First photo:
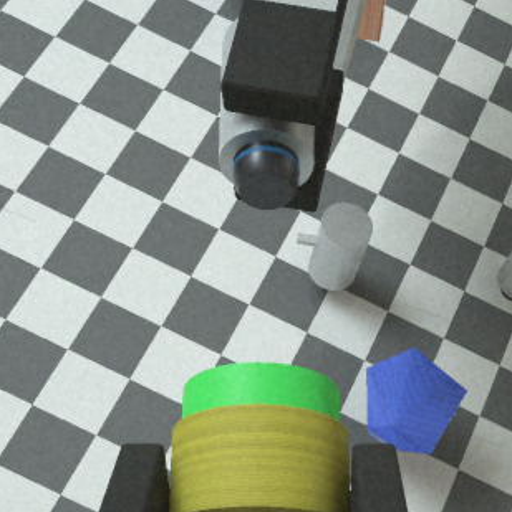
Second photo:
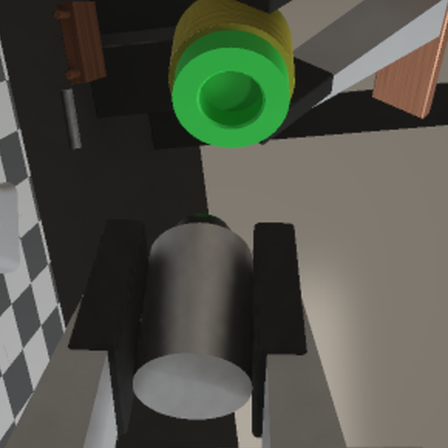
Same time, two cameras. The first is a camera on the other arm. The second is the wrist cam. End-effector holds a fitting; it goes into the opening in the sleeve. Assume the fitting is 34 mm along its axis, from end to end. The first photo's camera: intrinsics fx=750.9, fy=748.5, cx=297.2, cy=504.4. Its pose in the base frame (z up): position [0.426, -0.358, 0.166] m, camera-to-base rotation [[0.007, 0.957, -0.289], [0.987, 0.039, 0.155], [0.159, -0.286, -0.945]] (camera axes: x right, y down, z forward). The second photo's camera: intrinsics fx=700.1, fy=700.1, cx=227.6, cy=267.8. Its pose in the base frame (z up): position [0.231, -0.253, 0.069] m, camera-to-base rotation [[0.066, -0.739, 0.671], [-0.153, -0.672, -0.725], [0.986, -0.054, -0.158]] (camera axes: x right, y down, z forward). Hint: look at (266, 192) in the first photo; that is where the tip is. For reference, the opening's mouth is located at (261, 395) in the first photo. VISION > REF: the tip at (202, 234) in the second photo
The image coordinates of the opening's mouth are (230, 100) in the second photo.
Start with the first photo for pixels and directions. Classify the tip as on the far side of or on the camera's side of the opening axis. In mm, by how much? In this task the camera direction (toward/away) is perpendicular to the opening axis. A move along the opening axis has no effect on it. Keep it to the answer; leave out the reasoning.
Far side, 4.4 mm
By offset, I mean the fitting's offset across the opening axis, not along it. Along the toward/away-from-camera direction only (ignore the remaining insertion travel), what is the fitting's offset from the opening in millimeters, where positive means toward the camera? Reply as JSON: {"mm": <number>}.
{"mm": -4.4}
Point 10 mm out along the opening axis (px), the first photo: (262, 343)
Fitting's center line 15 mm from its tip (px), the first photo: (266, 128)
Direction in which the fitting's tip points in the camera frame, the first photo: [0.00, 0.97, -0.25]
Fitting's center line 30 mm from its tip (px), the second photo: (194, 365)
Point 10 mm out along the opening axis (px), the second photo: (230, 126)
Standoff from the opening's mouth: 44.5 mm
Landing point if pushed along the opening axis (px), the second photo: (211, 100)
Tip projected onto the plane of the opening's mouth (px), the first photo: (263, 405)
